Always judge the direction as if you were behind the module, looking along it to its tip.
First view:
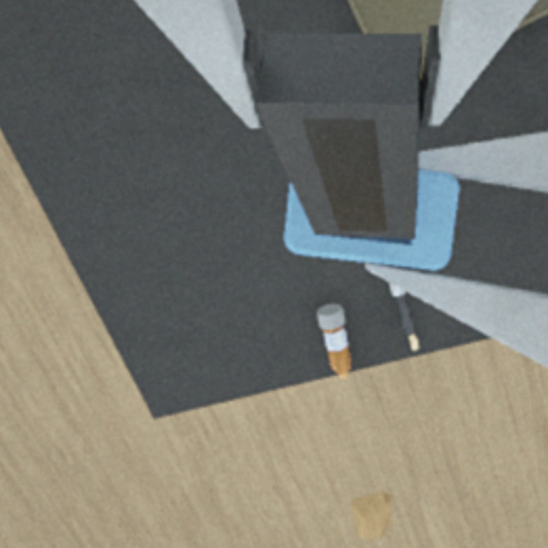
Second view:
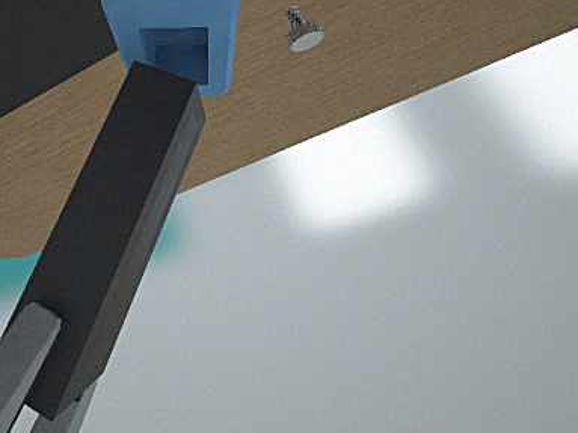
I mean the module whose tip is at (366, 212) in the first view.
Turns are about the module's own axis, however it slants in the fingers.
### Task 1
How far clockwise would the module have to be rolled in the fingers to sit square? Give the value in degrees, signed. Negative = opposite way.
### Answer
-5.1
